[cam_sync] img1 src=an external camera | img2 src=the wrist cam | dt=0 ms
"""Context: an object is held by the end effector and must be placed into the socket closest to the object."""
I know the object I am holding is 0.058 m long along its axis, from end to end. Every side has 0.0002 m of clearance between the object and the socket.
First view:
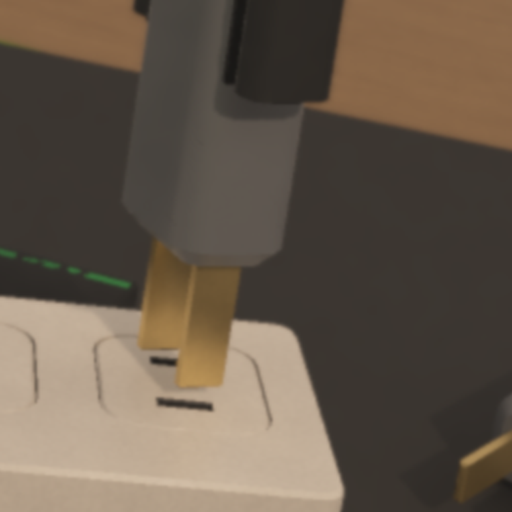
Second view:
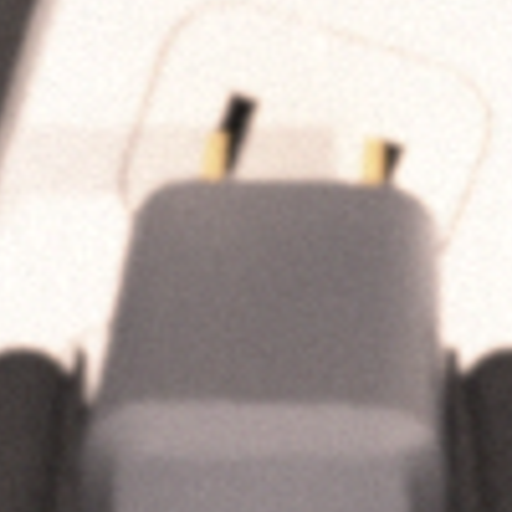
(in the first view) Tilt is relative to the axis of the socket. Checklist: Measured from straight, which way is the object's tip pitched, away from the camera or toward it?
The tip is pitched 3° toward the camera.
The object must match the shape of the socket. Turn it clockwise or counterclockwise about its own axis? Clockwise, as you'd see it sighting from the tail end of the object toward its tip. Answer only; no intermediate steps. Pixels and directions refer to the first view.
clockwise
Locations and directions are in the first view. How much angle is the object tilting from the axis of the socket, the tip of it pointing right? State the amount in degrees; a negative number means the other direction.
0
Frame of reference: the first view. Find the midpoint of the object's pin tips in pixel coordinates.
[178, 367]
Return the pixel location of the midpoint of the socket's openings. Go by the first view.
[180, 383]
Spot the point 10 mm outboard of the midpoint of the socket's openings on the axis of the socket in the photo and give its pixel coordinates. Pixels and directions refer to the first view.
[191, 314]
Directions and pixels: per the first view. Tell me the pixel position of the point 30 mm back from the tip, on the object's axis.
[211, 152]
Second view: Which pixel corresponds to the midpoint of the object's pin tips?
[294, 169]
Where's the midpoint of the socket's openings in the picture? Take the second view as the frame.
[304, 157]
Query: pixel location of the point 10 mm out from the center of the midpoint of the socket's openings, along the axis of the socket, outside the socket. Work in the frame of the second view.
[306, 209]
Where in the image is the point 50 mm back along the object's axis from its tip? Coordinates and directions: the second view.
[266, 471]
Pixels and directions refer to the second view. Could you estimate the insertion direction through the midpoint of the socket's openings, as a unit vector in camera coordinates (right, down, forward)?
[0.00, -0.52, 0.86]
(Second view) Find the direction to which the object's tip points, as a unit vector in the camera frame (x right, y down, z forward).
[0.05, -0.50, 0.86]
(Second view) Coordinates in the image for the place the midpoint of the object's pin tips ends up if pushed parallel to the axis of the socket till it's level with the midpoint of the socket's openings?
[293, 159]
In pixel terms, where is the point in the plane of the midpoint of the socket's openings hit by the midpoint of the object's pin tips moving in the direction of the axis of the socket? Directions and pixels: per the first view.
[176, 380]
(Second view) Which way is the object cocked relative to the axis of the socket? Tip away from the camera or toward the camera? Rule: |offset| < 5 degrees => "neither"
neither
